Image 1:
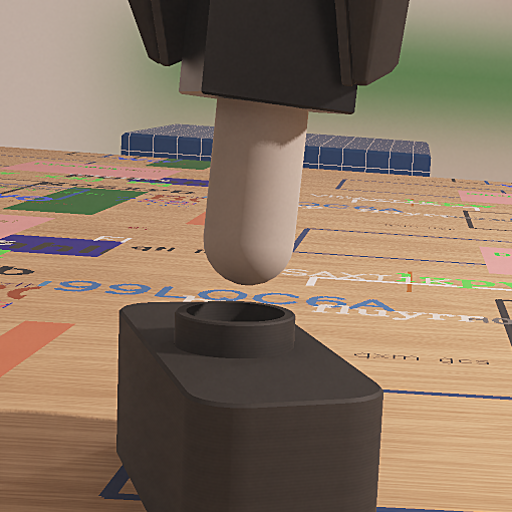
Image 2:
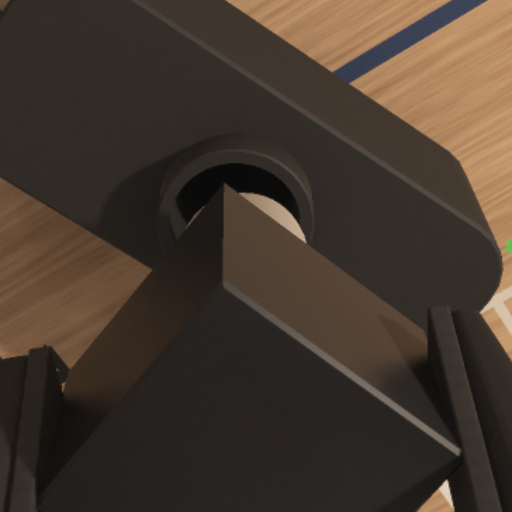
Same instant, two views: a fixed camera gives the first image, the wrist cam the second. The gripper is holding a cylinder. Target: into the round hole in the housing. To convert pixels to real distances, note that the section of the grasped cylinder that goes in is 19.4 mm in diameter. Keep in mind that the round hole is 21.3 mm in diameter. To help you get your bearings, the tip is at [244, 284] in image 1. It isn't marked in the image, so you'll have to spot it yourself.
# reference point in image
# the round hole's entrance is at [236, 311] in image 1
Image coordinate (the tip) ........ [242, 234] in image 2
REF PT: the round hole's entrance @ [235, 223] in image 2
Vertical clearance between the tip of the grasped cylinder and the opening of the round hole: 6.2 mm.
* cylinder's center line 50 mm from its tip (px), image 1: [268, 52]
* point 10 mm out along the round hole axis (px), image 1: [237, 266]
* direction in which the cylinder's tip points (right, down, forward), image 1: [-0.13, 0.98, 0.12]
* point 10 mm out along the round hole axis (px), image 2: [234, 251]
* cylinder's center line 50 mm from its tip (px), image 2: [247, 392]
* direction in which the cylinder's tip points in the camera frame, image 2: [-0.03, -0.28, 0.96]
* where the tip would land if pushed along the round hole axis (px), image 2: [242, 217]
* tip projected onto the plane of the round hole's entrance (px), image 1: [243, 312]

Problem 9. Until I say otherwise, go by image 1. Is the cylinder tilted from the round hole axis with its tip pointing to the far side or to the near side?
near side

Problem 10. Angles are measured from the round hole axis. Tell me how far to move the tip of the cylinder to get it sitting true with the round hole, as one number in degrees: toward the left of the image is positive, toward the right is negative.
-4°

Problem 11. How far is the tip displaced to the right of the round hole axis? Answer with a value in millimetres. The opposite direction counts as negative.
2

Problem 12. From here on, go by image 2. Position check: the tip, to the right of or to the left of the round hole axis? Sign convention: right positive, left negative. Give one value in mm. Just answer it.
1

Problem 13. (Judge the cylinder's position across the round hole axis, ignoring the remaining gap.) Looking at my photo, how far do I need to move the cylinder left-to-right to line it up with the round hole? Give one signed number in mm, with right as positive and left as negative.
-1 mm

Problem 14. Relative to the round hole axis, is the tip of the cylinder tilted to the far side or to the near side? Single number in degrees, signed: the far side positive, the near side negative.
4

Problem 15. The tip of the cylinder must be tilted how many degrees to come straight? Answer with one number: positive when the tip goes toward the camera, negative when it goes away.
+4°

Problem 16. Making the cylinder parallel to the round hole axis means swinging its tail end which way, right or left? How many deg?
left, 1°

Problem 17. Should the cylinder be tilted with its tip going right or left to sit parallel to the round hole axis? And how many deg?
right, 1°
